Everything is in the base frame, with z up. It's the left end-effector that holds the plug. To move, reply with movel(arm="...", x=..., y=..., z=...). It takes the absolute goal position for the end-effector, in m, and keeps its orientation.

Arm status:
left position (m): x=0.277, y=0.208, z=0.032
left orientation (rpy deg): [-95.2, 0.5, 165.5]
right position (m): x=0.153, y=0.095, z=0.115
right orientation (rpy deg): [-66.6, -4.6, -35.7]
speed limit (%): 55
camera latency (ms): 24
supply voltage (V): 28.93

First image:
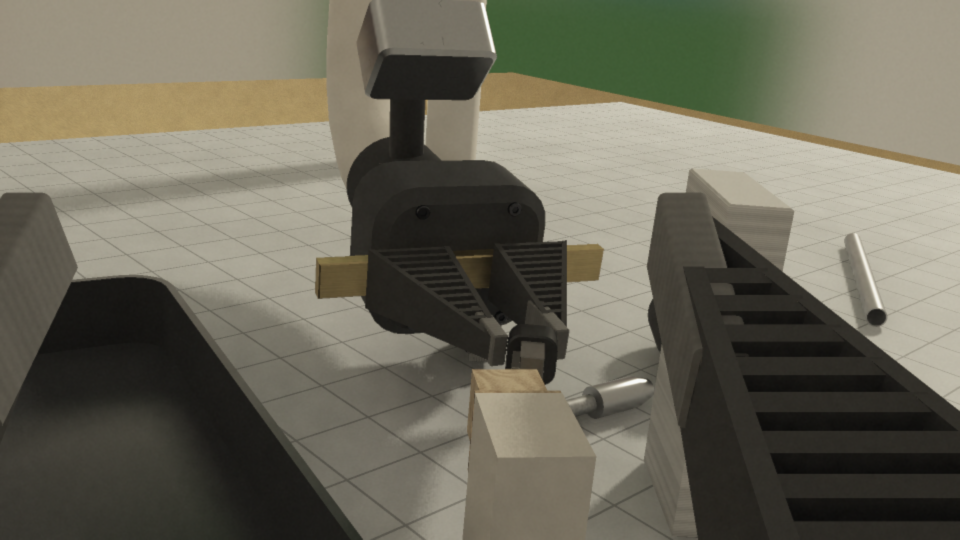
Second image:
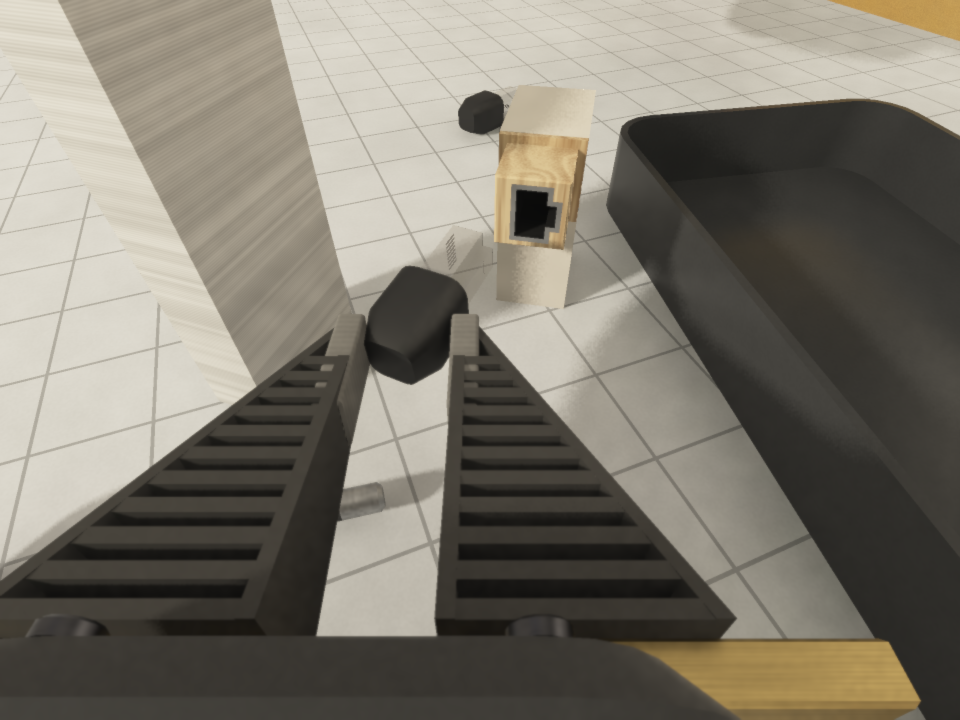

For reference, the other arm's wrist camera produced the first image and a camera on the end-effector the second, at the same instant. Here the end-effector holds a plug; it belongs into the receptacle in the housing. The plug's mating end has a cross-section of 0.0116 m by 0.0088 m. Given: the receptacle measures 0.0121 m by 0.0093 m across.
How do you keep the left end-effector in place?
movel(arm="left", x=0.277, y=0.208, z=0.032)
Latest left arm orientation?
[-95.2, 0.5, 165.5]
